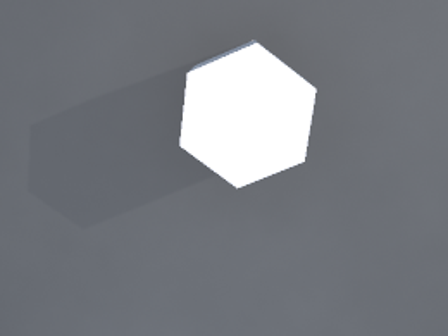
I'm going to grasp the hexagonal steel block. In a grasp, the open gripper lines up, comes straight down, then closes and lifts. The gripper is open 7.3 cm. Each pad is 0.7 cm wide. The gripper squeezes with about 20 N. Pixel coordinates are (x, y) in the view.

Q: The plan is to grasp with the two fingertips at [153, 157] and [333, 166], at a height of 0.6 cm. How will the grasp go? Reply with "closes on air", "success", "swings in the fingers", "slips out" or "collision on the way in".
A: slips out
